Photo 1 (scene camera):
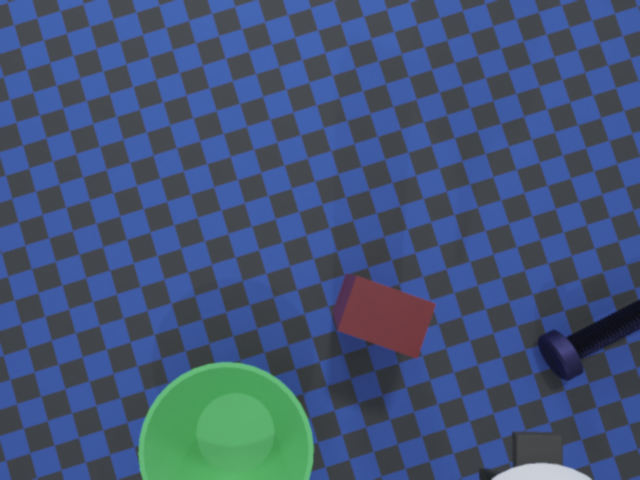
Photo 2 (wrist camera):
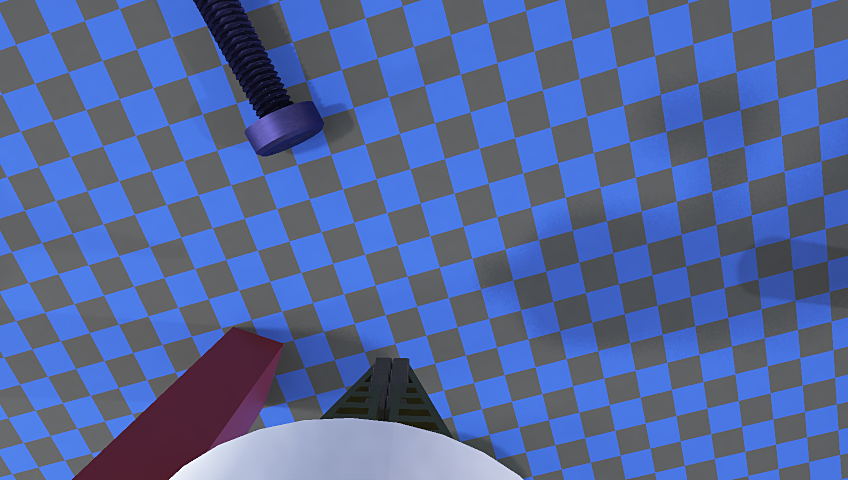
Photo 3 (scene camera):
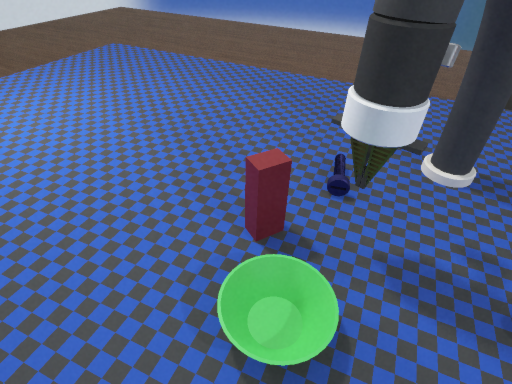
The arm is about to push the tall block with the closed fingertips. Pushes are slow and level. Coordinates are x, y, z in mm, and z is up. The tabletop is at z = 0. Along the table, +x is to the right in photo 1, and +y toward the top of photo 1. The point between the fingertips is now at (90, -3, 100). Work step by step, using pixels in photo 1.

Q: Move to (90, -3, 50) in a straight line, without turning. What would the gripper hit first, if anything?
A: Path of the gripper's tip: (484, 478) to (461, 449)
Height above the table: 100 mm to 50 mm
Nothing is in the way.
Answer: Nothing
